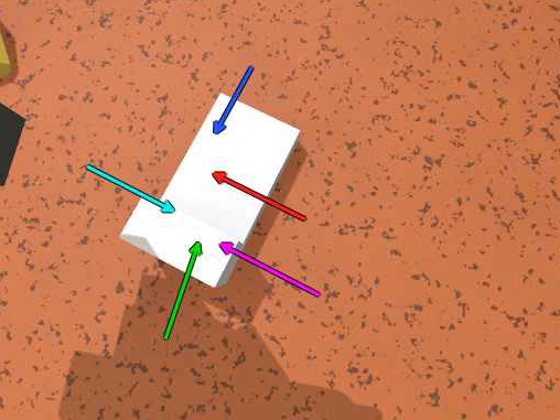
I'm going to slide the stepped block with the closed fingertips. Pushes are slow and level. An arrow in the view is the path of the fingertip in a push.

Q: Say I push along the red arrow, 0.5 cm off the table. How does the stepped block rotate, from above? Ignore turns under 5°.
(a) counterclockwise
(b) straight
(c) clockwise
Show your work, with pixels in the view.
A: The push goes from [304, 218] to [214, 174].
In the view, it goes mostly left.
The center of mass is at [213, 200].
The push's line passes above the center of mass.
Pushing left, above the center of mass, turns it counterclockwise.
Answer: a
